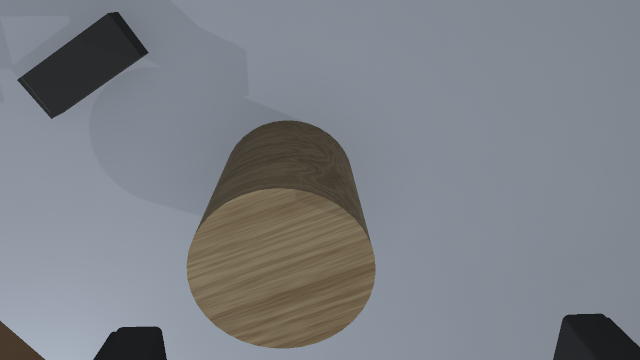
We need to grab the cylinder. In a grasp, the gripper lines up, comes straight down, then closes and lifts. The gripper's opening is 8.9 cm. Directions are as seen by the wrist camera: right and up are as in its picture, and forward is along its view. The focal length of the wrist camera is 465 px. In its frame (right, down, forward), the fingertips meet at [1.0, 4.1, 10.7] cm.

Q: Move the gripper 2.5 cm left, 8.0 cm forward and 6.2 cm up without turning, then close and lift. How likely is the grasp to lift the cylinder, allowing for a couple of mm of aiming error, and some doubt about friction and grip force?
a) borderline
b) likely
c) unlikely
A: c
